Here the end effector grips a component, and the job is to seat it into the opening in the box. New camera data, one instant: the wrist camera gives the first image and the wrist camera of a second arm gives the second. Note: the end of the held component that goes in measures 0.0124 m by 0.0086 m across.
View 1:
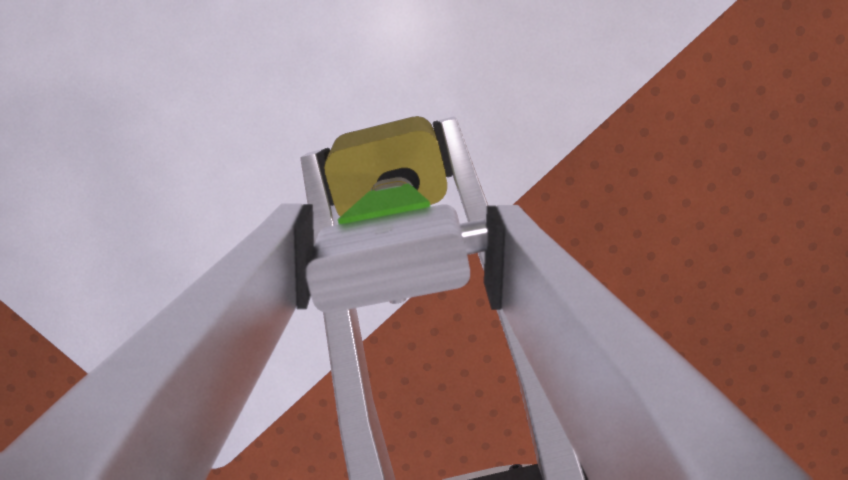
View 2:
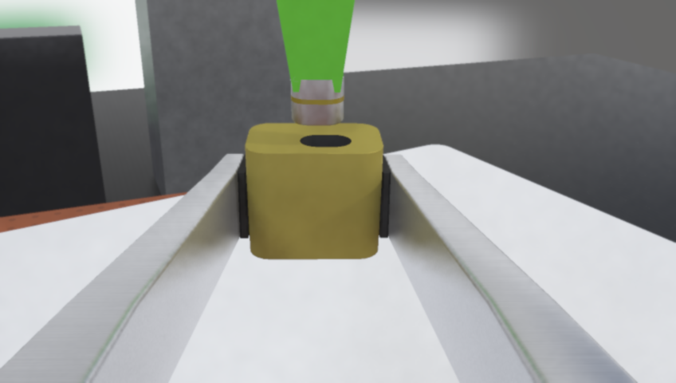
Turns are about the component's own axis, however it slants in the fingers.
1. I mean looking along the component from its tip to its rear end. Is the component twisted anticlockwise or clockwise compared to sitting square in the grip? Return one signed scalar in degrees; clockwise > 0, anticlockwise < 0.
12
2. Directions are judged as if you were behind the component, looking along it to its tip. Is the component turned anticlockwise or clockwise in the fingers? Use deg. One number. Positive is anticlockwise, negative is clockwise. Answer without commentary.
12
